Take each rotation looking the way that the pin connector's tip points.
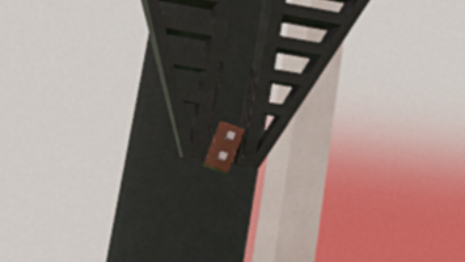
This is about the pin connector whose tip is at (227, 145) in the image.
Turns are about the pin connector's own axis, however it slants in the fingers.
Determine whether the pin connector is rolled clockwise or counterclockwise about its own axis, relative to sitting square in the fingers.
Counterclockwise
